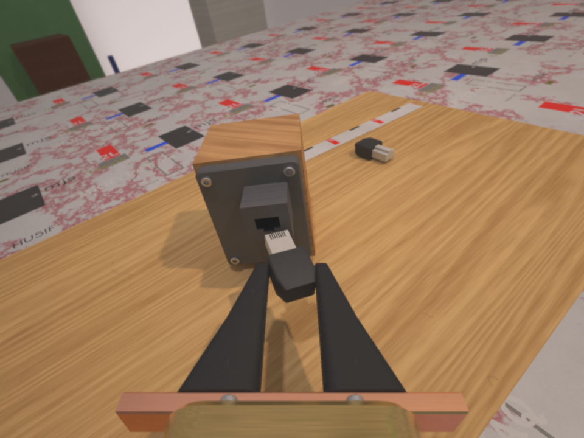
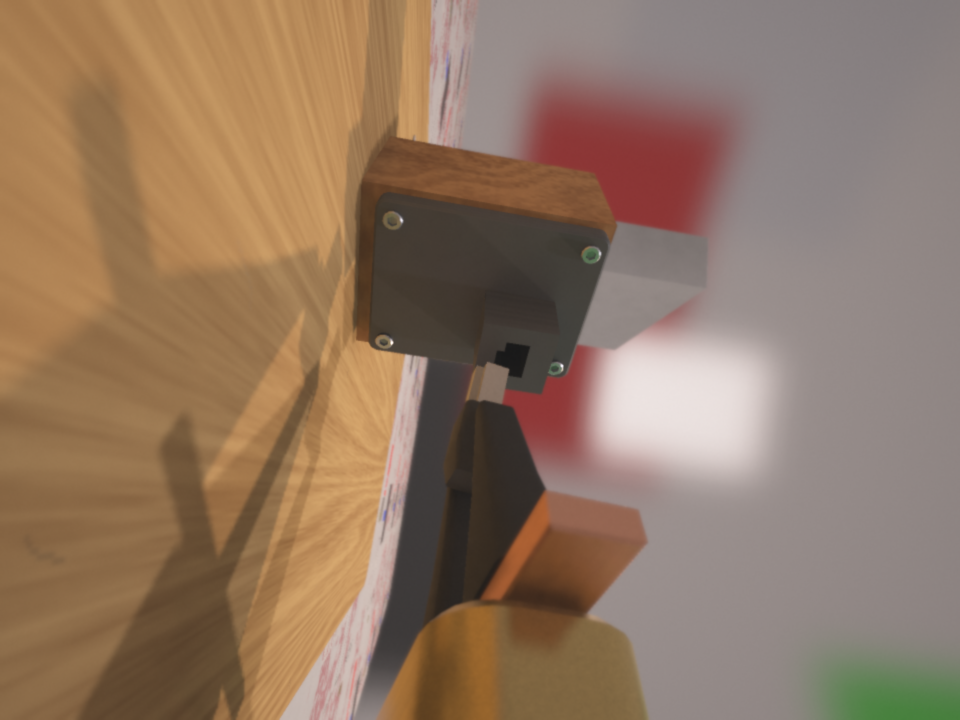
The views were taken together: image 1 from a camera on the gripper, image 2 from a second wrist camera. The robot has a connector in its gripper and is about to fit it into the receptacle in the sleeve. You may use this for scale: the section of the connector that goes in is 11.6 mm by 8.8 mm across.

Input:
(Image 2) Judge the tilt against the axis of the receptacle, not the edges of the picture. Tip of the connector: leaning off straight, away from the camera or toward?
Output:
Toward

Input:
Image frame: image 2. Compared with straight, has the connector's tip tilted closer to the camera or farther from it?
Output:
Closer to the camera.

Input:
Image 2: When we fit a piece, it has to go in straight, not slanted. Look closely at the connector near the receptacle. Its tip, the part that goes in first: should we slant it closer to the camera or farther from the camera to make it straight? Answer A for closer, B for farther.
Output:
B

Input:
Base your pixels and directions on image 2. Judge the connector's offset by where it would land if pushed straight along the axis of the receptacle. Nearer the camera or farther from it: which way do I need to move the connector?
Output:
Nearer the camera.

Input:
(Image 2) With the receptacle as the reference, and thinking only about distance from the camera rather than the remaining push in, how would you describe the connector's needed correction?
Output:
Closer to the camera

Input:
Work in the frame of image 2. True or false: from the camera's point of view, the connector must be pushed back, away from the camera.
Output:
False

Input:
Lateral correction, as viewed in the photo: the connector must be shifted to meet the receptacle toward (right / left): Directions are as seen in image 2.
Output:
Right

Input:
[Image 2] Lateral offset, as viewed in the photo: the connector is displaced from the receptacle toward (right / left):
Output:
Left

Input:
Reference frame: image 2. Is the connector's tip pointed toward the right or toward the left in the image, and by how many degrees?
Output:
Toward the right, 9.9°

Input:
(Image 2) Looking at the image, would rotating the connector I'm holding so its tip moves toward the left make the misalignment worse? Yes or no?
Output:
No

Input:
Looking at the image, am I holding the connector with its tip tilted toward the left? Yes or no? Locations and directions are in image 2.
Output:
No

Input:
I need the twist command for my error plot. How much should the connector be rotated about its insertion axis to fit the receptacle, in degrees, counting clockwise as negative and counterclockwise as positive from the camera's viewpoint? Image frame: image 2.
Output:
8.0°

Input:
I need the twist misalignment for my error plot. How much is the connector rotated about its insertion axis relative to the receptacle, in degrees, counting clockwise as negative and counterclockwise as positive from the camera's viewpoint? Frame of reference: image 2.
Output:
-8.0°

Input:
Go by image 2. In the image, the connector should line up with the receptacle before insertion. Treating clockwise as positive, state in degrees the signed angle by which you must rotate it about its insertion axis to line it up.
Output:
-8.0°
